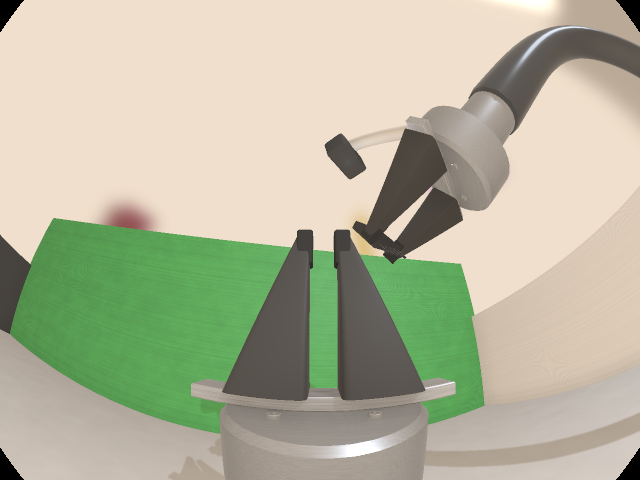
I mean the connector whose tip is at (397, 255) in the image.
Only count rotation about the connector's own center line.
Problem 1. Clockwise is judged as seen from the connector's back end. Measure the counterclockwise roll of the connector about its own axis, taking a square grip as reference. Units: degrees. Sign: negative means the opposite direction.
-18

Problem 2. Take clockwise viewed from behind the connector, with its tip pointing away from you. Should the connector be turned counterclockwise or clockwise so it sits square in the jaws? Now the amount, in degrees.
18 degrees counterclockwise

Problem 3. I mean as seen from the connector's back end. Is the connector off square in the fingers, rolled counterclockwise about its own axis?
no

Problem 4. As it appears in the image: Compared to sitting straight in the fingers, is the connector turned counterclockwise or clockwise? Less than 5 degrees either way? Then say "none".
counterclockwise
